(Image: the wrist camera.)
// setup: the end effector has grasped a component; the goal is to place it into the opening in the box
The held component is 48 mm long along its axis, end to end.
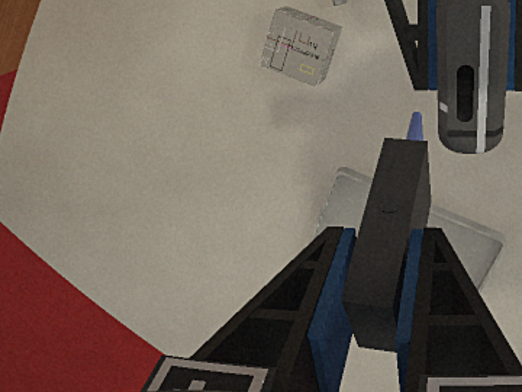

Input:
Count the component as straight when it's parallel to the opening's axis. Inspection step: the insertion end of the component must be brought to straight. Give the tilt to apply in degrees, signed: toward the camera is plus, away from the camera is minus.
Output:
-11°
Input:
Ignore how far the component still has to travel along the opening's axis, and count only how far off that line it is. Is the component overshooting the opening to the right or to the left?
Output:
left
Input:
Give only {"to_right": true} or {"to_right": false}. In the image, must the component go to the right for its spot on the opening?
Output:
{"to_right": true}
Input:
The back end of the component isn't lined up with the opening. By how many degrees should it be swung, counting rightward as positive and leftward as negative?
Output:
+7°
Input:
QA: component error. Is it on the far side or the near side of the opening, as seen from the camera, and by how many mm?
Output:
Far side, 8.2 mm
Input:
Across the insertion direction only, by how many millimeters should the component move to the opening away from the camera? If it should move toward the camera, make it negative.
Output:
-8.2 mm
